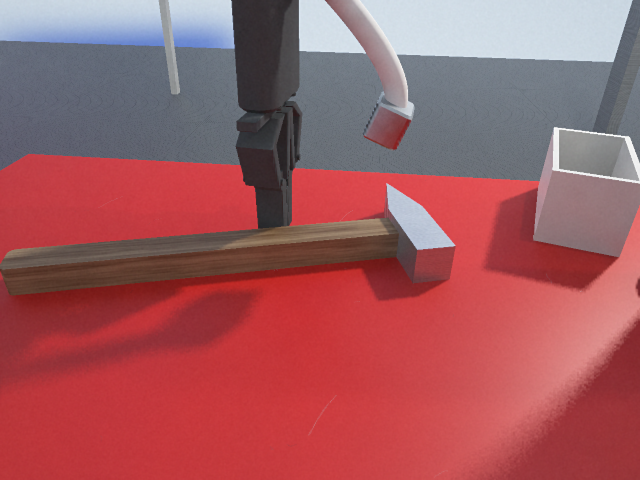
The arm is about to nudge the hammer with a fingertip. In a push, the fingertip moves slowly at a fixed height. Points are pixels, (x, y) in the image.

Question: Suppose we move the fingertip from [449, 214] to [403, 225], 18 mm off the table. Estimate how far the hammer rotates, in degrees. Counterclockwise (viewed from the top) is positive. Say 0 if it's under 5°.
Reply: 0
